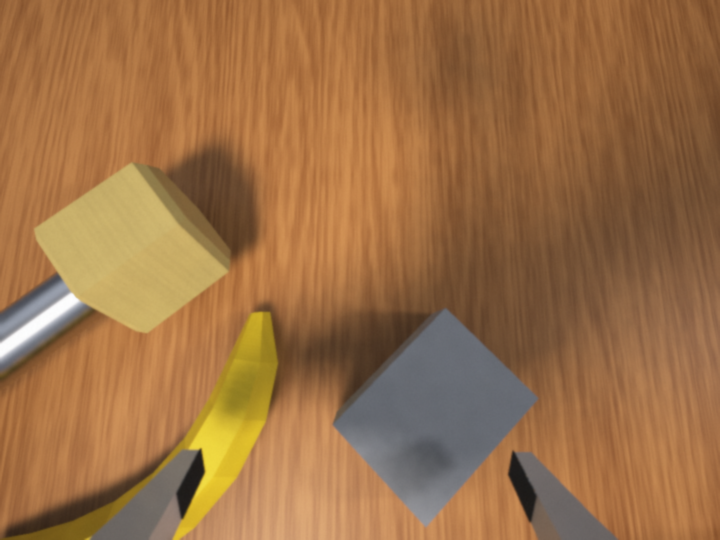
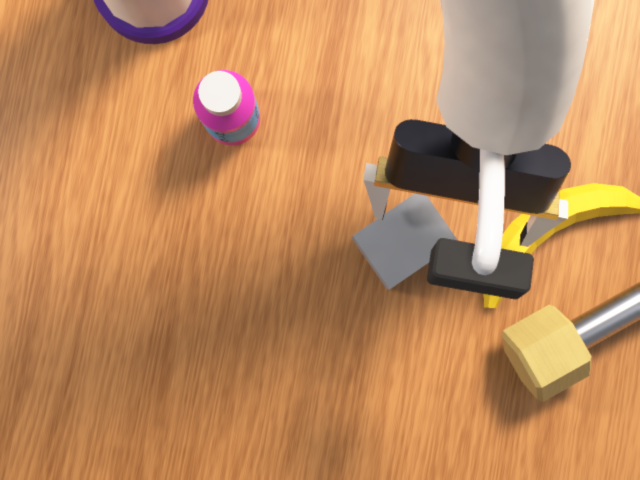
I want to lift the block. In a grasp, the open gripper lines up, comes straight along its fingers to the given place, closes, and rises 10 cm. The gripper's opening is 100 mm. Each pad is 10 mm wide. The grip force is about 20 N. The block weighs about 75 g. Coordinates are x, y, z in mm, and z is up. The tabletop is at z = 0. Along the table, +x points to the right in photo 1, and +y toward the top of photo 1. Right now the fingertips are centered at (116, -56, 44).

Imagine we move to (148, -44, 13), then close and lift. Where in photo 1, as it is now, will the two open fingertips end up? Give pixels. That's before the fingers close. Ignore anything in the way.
(314, 405) and (554, 407)

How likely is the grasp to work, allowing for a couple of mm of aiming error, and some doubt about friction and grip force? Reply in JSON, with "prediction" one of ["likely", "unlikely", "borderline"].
{"prediction": "likely"}
